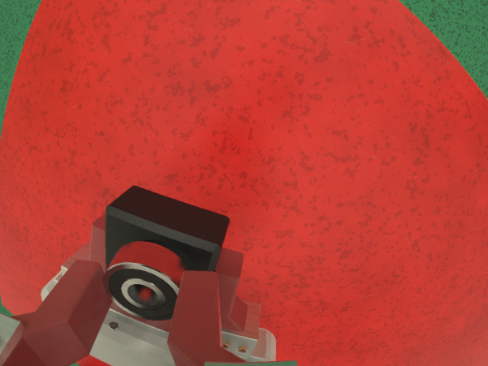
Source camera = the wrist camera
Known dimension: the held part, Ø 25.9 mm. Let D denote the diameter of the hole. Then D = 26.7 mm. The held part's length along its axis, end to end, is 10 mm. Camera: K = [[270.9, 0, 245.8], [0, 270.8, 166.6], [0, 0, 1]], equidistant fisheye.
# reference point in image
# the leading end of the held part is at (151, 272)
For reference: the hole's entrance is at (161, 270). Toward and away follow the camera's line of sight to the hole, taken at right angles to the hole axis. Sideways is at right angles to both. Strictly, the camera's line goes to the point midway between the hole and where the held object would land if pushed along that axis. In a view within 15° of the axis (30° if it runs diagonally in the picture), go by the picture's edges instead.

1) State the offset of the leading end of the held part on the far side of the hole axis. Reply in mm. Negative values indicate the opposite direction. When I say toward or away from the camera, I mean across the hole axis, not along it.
-4.9
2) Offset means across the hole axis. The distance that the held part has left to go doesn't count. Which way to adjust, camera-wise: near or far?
Far.
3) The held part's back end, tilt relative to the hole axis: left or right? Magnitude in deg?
right, 7.6 degrees
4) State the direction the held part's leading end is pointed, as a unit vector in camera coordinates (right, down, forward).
[-0.02, -0.36, 0.93]
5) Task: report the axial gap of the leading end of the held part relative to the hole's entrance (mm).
8.1 mm
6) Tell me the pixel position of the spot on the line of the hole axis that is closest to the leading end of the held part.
(153, 285)
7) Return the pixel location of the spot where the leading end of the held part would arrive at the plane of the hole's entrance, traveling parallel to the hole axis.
(160, 258)
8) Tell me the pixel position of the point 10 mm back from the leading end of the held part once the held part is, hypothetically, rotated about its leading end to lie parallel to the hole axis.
(138, 293)
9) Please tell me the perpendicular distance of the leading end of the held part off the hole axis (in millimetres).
5.6 mm
